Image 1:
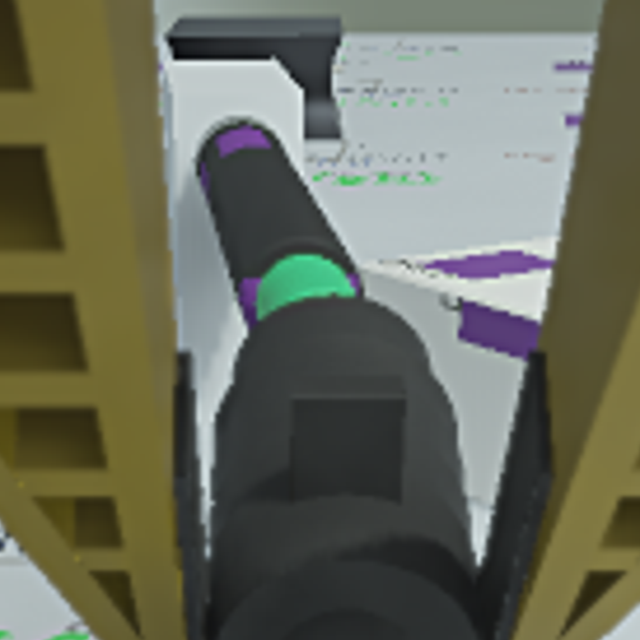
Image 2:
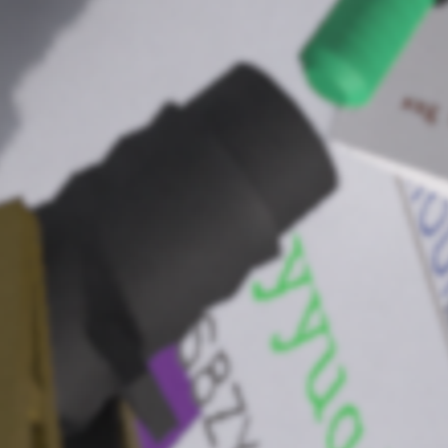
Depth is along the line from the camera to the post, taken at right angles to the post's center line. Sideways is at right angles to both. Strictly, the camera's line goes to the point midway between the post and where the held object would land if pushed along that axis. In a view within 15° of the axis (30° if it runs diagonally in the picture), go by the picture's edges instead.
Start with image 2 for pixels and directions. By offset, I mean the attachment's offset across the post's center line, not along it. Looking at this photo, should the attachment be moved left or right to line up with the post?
It should be moved right.
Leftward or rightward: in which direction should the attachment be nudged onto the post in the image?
Rightward
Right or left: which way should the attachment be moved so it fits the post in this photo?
right
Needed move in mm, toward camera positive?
1.1 mm
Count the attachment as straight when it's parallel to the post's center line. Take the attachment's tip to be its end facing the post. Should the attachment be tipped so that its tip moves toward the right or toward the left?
Its tip should move toward the left.
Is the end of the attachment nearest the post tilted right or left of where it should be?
right
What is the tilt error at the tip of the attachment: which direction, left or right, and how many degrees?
Right, 14°
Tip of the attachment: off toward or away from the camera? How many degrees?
Toward, 7°
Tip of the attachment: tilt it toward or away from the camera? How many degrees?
Away, 7°
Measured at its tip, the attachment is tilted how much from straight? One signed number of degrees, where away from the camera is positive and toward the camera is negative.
-7°
